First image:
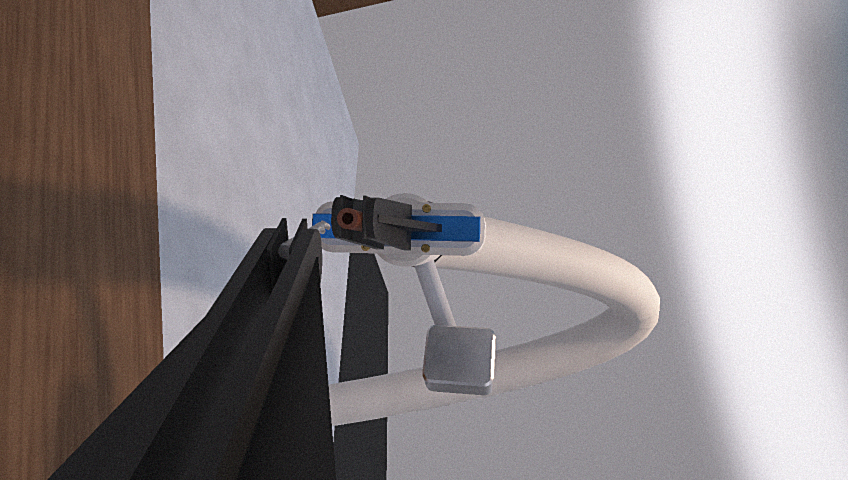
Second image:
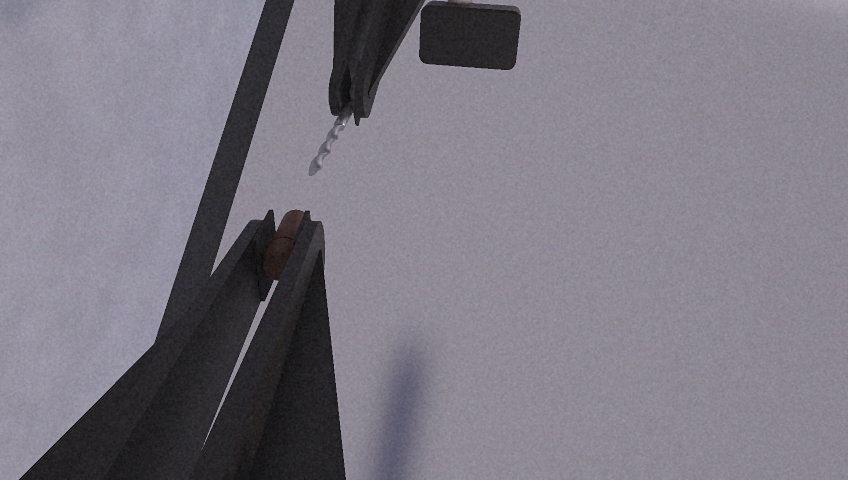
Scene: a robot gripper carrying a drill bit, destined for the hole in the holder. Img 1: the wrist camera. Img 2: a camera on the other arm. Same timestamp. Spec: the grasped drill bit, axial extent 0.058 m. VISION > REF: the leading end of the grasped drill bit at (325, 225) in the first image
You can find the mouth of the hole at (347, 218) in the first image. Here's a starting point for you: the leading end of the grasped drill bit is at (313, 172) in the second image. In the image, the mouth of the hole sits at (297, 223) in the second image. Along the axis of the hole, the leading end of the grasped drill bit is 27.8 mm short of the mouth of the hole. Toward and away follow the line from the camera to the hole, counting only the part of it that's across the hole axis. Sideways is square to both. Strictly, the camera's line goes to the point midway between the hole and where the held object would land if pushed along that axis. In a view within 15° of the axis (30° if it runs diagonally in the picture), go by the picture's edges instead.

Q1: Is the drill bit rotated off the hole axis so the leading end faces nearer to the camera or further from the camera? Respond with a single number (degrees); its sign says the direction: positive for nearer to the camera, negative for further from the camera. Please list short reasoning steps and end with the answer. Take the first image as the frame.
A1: Leading end at (325, 225)
50 mm back along its center line: (292, 246)
If it were straight, that would be at (267, 215)
The difference has a component of 29.2 px nearer to the camera
At about 3.75 px/mm, that's 29.2 / 3.75 = 7.8 mm
Its rear end leans asin(7.8 / 50) = 9° that way, so its leading end points further from the camera
So: -9
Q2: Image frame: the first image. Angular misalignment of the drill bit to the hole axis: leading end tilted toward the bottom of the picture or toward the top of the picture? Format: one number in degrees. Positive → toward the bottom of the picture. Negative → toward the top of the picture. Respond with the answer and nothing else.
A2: -8
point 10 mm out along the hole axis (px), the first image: (340, 216)
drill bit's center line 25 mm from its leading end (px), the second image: (333, 135)
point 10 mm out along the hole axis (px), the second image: (303, 207)
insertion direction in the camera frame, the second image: [0.00, 0.47, -0.88]
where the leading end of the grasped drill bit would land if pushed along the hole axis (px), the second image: (295, 209)
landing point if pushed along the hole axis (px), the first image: (346, 228)
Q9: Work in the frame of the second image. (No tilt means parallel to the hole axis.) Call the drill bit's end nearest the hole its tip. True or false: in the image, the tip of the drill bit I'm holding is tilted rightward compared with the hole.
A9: False
